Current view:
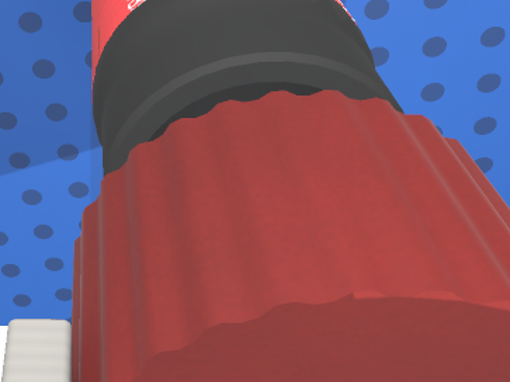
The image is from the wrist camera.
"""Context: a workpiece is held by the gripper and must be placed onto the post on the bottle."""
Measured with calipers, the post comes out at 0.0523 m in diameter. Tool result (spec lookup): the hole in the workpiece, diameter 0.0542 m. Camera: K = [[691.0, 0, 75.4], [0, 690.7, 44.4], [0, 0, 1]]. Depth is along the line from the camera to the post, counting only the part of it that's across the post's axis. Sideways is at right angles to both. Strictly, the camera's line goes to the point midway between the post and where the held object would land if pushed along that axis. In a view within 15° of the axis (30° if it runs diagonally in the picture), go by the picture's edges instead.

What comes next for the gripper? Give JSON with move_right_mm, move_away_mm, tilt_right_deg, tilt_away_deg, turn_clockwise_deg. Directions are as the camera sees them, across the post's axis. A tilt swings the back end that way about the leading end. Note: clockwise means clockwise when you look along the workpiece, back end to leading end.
{"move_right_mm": 0.4, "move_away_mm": 1.3, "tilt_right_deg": 0, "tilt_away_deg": 0, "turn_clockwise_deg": 0}
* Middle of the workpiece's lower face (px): (277, 260)
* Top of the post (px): (258, 188)
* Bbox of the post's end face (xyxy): [109, 61, 411, 291]
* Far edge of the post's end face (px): (288, 286)
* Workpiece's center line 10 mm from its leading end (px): (295, 317)
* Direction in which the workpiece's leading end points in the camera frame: [0.02, -0.50, 0.87]
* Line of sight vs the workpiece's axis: 49°
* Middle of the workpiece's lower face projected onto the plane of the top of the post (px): (254, 183)
